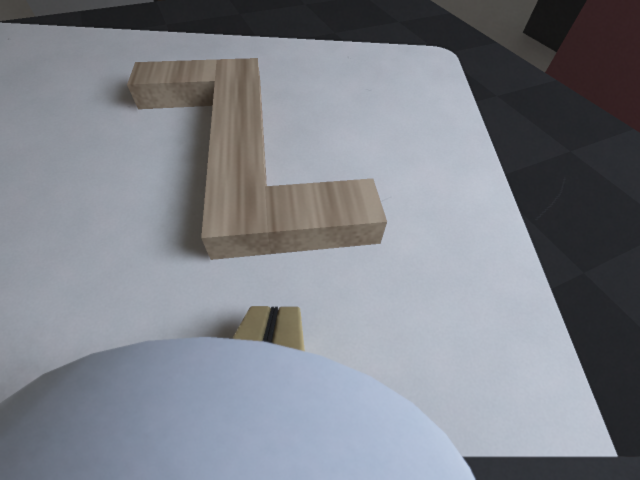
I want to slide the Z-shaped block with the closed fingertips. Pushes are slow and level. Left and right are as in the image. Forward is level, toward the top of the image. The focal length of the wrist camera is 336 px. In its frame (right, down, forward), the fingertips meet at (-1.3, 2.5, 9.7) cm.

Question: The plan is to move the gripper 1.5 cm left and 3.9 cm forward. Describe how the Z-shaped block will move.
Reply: It slides along with almost no turn.
